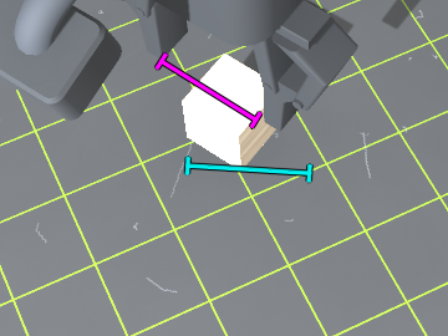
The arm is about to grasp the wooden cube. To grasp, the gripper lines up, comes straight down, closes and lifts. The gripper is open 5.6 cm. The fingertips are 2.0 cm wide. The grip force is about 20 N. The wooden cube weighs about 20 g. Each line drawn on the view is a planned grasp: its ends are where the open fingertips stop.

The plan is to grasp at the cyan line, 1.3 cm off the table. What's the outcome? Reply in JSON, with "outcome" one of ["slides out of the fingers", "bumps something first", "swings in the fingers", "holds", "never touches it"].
{"outcome": "slides out of the fingers"}
